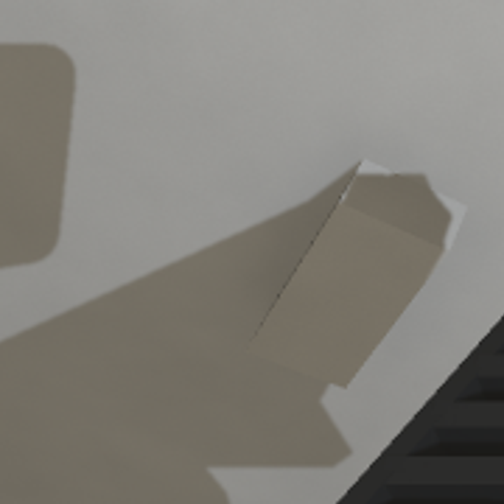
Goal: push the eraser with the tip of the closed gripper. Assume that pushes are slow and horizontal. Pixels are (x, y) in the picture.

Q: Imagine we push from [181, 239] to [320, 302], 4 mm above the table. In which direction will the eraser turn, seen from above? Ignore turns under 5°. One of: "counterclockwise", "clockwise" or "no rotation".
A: counterclockwise
